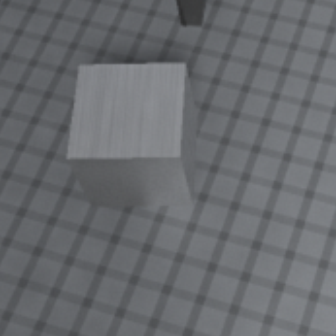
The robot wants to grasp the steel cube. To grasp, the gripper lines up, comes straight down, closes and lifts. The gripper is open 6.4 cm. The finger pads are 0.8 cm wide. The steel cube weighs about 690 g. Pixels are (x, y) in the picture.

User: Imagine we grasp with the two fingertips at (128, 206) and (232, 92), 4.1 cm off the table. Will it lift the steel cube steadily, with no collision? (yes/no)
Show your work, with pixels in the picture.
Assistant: Way in: clear.
The fingers overlap it by 0.4 cm from their tips.
They meet a corner or a slope.
That's too steep for friction to hold.
Answer: no
